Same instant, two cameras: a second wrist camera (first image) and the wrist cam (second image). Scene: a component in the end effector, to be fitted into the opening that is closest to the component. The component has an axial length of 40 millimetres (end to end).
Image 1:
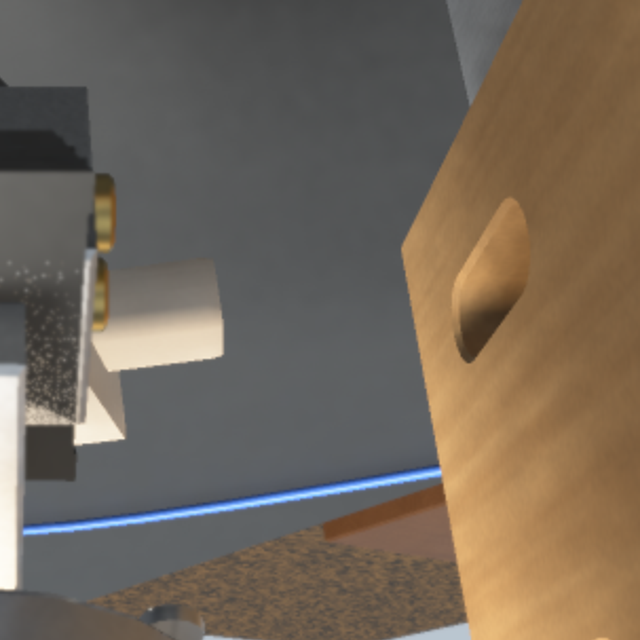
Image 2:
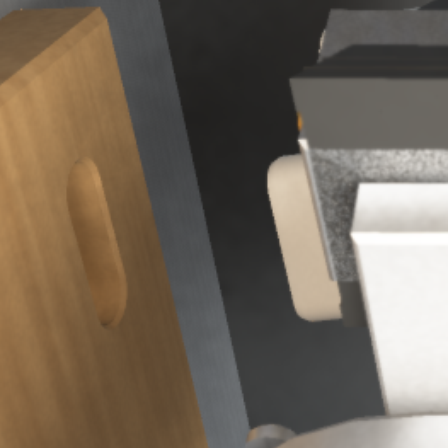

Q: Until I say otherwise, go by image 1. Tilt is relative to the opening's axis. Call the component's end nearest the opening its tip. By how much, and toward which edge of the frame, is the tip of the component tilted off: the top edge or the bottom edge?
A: 6° toward the top edge
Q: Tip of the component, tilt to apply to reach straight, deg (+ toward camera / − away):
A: -6°
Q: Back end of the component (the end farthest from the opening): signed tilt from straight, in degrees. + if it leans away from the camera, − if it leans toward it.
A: 6°
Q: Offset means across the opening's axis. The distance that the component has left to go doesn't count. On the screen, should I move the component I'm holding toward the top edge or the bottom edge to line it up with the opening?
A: top
